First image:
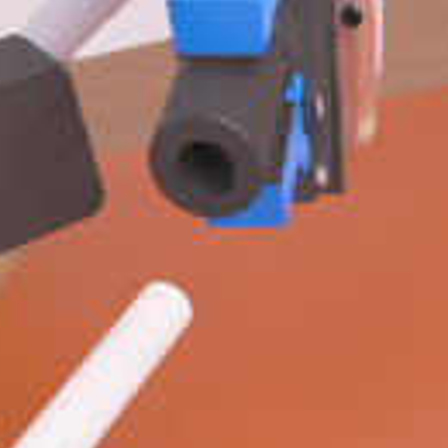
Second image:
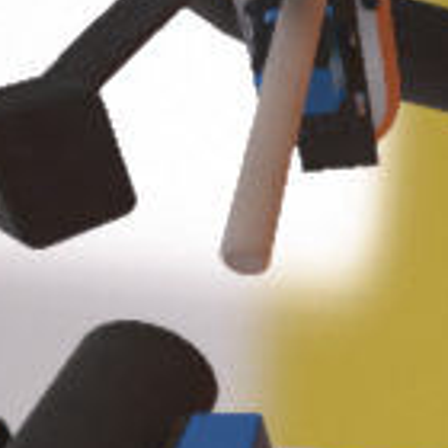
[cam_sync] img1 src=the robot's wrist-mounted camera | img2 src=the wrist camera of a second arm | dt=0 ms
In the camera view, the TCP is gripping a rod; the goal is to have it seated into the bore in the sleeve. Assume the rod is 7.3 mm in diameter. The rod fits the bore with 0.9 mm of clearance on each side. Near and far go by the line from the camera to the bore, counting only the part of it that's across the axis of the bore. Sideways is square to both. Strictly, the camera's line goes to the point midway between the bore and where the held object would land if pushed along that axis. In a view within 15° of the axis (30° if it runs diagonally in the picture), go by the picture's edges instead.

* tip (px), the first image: (170, 300)
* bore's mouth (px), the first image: (205, 169)
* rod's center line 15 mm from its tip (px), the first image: (116, 368)
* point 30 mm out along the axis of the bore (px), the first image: (171, 294)
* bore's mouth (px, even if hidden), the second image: (149, 375)
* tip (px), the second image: (243, 263)
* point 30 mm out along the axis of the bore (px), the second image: (218, 255)
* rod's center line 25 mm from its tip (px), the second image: (271, 144)
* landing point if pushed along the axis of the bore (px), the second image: (191, 360)
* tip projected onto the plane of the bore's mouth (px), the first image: (197, 205)

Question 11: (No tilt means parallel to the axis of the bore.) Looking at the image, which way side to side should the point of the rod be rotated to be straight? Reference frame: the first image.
Left

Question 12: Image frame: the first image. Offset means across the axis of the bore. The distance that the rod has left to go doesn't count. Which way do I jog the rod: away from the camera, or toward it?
toward

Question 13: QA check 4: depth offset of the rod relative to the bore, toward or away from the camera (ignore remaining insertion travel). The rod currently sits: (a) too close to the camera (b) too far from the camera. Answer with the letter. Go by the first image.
b
